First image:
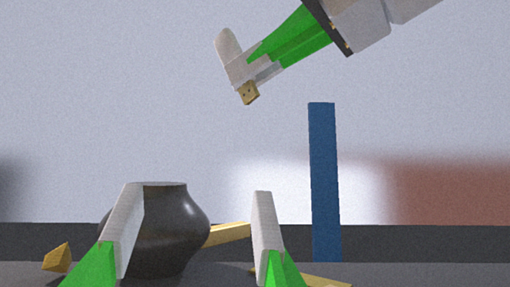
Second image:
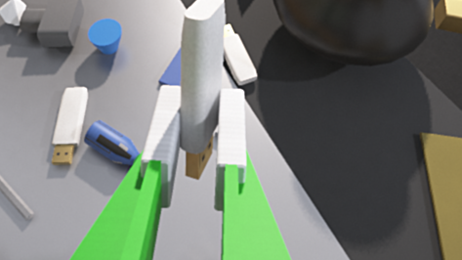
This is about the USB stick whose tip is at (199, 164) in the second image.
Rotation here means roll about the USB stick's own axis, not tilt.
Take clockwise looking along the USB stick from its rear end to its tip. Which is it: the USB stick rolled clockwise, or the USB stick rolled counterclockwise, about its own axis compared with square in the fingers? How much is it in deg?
Clockwise, 17°
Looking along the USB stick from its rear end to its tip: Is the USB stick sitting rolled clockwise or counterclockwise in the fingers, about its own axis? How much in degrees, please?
Clockwise, 17°
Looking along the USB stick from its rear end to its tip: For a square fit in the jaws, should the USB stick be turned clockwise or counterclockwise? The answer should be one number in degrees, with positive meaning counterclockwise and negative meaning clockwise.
17
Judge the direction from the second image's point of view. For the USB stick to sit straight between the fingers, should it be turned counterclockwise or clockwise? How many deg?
Counterclockwise, 17°
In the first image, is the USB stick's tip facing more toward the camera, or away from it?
Toward
